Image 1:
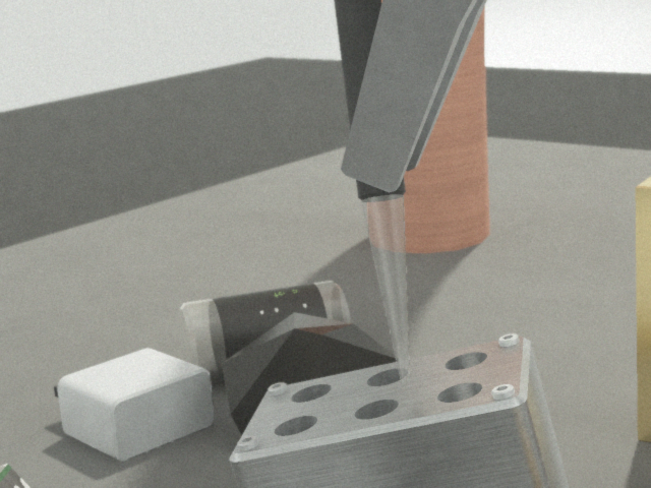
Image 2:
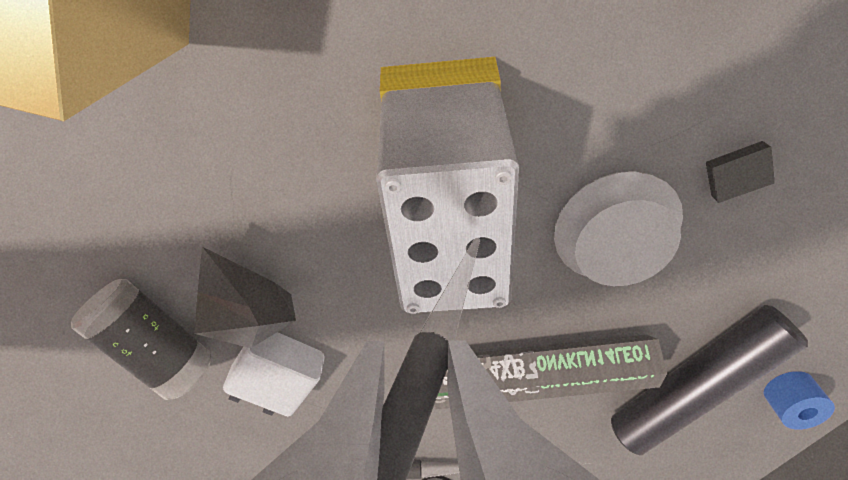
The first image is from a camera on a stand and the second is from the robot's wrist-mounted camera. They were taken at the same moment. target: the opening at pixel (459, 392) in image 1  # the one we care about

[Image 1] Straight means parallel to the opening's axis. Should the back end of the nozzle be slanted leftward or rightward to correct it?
It should be slanted leftward.
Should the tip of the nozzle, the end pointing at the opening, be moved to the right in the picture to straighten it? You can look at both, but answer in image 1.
Yes
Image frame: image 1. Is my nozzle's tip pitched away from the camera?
No.
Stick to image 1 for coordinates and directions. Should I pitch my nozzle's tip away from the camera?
Yes.
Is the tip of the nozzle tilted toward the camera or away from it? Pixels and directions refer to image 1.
toward
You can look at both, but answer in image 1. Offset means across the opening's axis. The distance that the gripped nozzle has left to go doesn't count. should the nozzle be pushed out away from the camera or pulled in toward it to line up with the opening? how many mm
pulled in toward the camera, 4 mm
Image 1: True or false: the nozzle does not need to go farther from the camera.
True
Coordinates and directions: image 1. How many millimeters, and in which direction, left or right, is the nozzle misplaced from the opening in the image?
13 mm, left
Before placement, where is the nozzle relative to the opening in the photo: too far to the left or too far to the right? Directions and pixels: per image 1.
It's too far to the left.
